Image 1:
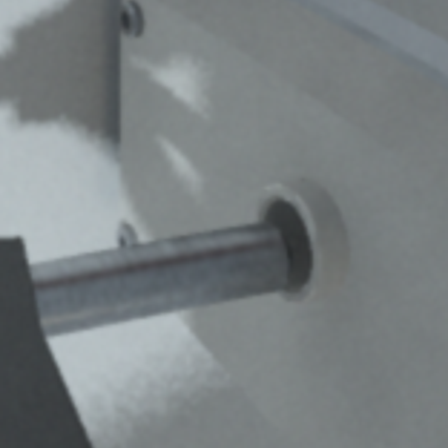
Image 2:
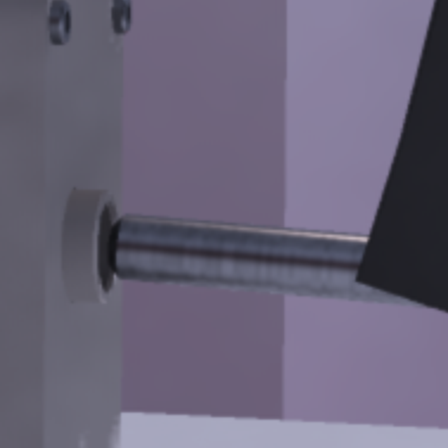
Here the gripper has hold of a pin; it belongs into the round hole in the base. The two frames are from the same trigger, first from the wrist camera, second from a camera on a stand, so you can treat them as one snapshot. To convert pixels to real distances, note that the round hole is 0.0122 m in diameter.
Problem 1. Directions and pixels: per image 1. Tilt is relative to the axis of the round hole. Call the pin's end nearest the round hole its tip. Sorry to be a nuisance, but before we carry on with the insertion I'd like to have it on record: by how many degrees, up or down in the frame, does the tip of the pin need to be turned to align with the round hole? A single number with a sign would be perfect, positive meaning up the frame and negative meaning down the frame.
+2°

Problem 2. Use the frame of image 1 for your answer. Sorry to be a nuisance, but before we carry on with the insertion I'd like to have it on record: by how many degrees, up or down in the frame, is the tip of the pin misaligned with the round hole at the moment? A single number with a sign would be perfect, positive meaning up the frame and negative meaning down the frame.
-2°

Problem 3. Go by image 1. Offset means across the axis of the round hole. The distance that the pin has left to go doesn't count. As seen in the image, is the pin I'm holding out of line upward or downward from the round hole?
downward

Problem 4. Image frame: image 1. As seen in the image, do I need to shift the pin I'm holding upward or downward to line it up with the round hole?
upward

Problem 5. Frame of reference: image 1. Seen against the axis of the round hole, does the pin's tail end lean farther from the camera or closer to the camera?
farther

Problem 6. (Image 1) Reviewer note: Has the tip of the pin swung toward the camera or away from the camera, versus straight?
The tip has swung 3° toward the camera.

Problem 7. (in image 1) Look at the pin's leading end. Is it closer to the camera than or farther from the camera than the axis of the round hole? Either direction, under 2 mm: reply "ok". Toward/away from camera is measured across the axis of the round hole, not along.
ok

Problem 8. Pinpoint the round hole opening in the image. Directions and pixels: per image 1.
(284, 245)

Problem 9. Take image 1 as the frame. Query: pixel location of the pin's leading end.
(280, 254)

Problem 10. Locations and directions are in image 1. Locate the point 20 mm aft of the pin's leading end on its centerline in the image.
(147, 279)

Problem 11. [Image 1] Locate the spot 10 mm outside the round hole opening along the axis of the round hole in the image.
(221, 259)

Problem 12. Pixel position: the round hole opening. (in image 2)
(107, 246)

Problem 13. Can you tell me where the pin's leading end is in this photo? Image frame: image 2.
(112, 245)

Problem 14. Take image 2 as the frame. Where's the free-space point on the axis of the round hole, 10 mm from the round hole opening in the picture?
(176, 248)

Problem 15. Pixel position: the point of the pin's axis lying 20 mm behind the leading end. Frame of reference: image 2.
(249, 257)

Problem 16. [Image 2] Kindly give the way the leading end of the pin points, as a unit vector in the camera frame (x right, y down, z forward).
[-0.97, -0.09, 0.23]

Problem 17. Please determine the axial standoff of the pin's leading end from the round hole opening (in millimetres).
0.3

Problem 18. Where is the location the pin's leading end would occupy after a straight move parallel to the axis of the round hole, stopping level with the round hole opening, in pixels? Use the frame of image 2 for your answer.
(109, 245)

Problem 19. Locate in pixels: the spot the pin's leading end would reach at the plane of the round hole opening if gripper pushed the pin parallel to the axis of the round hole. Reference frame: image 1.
(283, 254)
